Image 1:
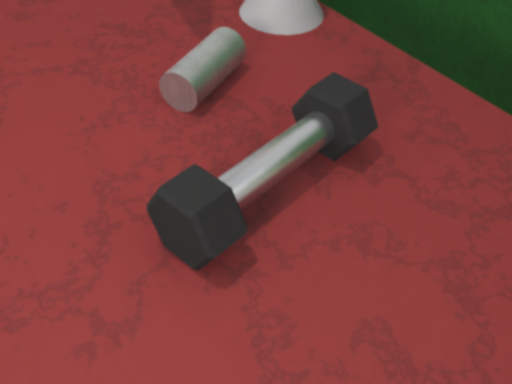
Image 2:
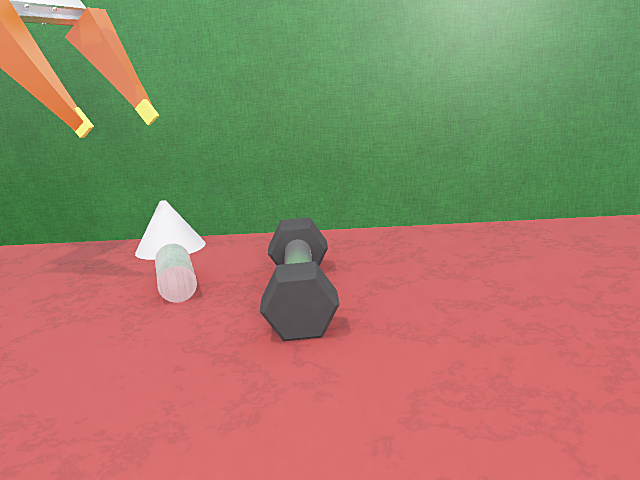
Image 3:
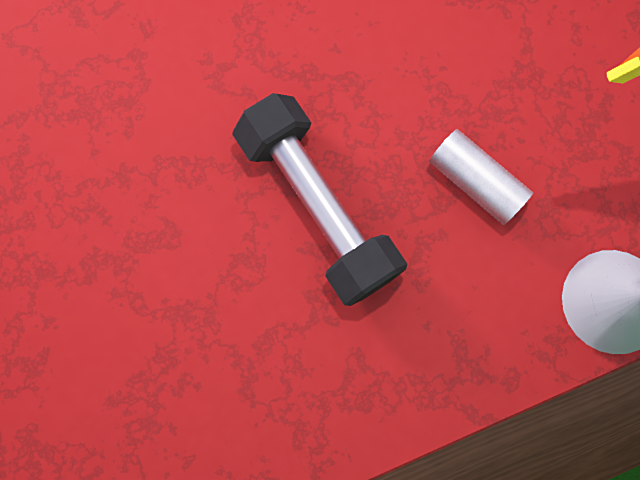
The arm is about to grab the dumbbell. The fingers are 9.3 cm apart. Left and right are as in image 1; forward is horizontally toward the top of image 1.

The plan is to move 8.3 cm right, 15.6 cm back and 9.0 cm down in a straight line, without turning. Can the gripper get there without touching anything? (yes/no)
yes
